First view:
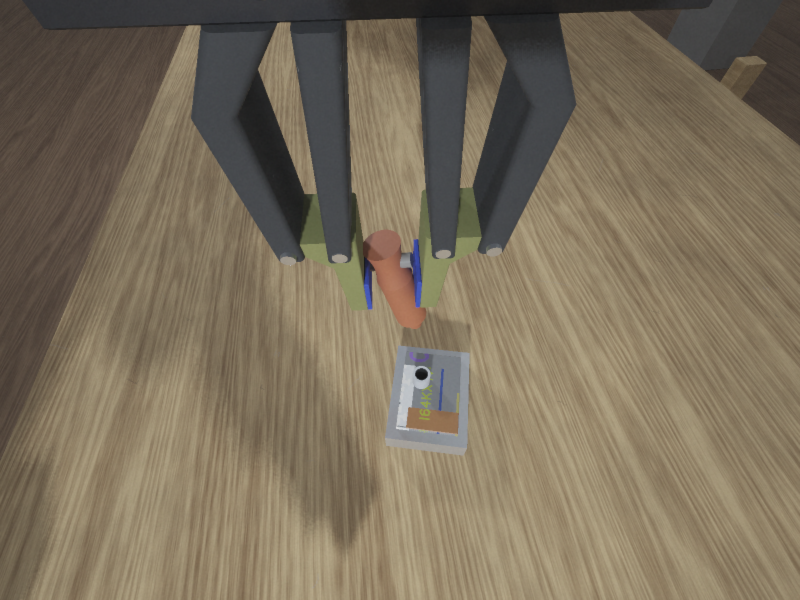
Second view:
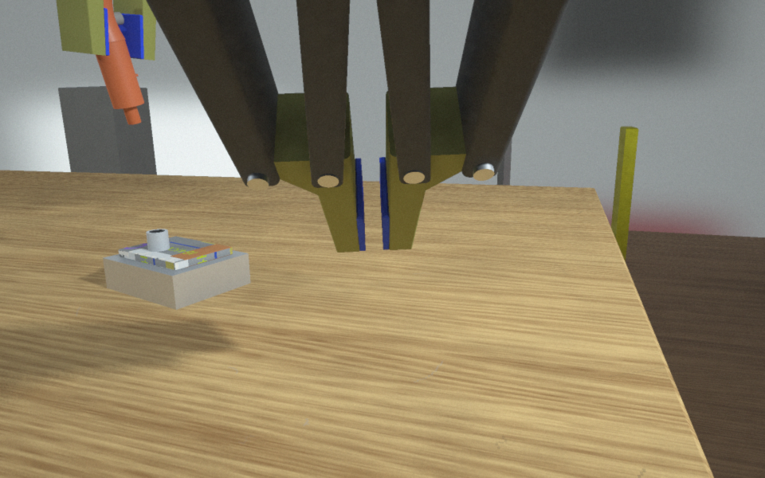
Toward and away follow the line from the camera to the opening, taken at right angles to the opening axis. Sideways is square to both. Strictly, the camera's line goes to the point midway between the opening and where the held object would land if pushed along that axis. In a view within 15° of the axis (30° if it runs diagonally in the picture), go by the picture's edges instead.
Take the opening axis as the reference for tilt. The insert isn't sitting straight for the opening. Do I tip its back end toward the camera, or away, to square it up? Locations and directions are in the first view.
Away
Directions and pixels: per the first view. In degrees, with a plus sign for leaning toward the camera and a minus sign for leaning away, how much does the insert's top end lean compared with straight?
+2°
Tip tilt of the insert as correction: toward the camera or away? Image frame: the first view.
As correction, the tip should be tilted 2° toward the camera.
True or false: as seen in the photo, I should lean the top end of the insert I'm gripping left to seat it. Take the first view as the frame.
False
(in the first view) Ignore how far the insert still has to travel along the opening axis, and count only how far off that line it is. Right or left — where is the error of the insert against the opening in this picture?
Left
